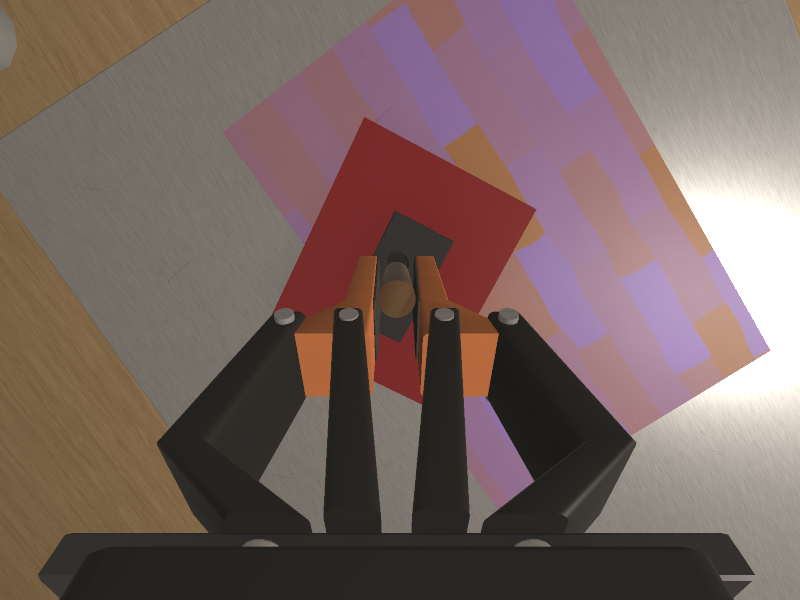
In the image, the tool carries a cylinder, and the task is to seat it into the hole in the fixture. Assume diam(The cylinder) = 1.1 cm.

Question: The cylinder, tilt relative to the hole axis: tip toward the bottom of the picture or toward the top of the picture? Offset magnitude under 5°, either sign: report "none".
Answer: none
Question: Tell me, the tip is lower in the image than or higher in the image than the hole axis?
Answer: Higher
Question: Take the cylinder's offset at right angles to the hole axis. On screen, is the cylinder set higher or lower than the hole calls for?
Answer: higher
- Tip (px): [396, 273]
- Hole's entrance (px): [396, 263]
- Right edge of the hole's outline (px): [406, 263]
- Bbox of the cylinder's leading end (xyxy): [384, 261, 408, 285]
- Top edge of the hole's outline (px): [396, 253]
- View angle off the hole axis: 5°
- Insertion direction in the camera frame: [0.00, -0.16, 0.99]
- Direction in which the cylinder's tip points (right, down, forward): [0.00, -0.16, 0.99]
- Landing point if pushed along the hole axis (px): [396, 262]
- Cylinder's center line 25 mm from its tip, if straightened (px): [396, 280]
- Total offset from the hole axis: 0.0011 m
